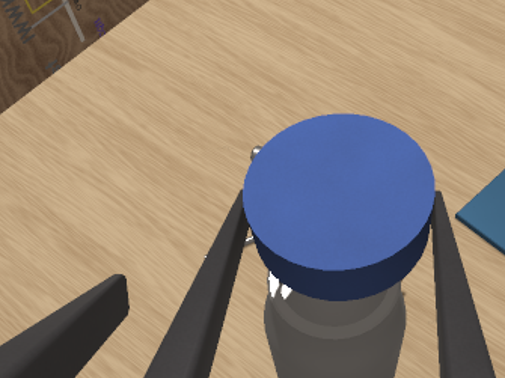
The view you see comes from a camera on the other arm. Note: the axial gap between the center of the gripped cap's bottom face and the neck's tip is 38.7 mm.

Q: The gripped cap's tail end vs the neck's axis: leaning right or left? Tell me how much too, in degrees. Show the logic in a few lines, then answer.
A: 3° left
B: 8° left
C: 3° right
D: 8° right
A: Lower end at (341, 223)
10 mm back along its center line: (339, 204)
If it were straight, that would be at (341, 204)
The difference has a component of 1.6 px left
At about 3.29 px/mm, that's 1.6 / 3.29 = 0.5 mm
Its tail end leans asin(0.5 / 10) = 3° that way, so its lower end points right
Answer: A
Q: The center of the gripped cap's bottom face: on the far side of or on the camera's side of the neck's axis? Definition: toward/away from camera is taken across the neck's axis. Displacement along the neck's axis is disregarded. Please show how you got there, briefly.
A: Lower end at (341, 223), neck at (333, 276)
Gap along the axis ≈ 38.7 mm
Pushed straight on, it lands at (341, 281)
Its miss has a component of 4.9 px towards the camera
Scale that way ≈ 2.33 px/mm
Offset = 4.9 / 2.33 = 2.1 mm
Answer: camera's side
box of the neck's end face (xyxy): [269, 222, 398, 335]
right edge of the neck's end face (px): (398, 275)
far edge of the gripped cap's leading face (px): (340, 154)
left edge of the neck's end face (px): (269, 276)
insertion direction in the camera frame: [0.02, 0.44, 0.90]
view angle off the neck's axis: 29°
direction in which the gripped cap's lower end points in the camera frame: [0.07, 0.44, 0.89]
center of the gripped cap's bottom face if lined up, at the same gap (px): (332, 217)
